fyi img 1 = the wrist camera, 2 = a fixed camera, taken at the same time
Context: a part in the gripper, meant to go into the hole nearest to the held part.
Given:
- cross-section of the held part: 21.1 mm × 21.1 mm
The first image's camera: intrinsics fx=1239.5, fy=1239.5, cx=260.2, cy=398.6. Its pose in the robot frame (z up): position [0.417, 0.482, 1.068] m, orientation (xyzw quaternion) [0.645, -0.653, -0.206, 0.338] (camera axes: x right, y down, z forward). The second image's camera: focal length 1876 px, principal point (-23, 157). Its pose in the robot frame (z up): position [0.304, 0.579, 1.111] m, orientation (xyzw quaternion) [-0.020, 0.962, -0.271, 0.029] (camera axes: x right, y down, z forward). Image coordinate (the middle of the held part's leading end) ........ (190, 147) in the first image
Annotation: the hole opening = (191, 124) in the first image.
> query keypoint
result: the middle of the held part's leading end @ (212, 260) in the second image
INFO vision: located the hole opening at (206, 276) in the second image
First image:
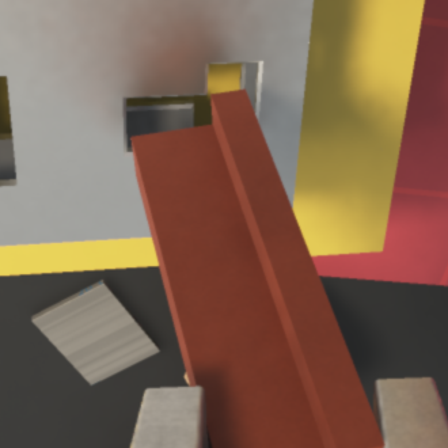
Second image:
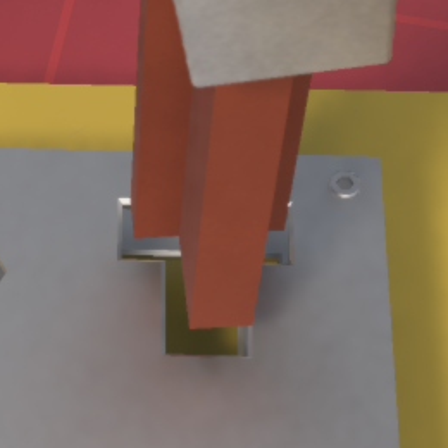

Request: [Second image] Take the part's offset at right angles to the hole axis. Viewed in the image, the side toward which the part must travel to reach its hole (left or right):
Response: Left

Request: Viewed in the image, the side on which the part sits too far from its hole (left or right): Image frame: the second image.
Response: Right

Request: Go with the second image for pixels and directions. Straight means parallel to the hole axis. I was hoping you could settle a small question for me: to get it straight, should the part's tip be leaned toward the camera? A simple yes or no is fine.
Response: No

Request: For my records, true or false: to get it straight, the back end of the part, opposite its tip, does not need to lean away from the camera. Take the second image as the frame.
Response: True

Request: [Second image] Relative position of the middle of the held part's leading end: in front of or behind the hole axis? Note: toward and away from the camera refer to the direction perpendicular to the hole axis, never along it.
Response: In front

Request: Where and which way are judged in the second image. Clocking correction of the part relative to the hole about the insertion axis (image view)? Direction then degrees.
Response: CW 5 deg

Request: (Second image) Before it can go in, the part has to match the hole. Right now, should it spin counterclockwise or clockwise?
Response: clockwise
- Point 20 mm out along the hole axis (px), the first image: (207, 188)
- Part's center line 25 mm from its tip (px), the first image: (217, 232)
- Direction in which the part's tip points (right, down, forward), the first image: [-0.22, -0.70, 0.68]
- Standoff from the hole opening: 7 mm
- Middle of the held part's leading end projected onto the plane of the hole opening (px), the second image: (209, 283)
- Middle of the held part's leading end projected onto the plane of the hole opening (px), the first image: (185, 127)

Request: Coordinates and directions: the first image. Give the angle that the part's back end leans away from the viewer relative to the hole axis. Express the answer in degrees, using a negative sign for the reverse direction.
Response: 1
